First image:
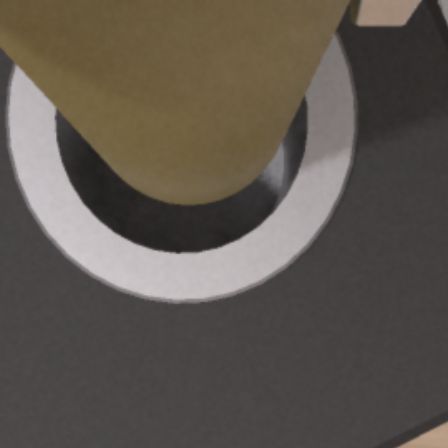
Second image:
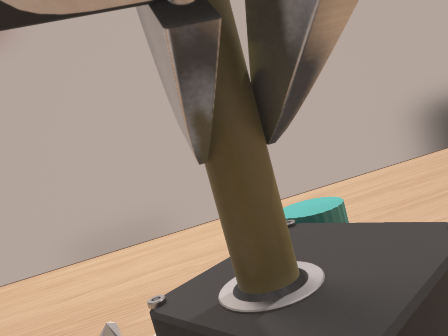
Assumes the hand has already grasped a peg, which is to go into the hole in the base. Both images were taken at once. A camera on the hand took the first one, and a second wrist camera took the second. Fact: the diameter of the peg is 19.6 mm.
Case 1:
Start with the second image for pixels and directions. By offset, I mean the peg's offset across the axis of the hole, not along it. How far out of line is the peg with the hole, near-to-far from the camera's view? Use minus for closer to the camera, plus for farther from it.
-2.1 mm
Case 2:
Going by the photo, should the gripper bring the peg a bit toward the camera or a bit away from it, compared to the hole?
A bit away from the camera, 2.1 mm.
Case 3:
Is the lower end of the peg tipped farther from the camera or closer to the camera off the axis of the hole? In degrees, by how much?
0.1° farther
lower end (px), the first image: [188, 98]
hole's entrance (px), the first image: [181, 123]
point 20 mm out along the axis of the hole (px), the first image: [173, 86]
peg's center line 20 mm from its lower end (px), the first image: [181, 53]
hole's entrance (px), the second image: [270, 282]
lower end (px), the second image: [268, 278]
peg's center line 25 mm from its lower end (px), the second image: [248, 202]
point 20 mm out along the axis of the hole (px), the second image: [254, 223]
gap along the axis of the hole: 2.3 mm
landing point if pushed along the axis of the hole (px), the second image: [270, 285]
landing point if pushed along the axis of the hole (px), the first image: [189, 102]
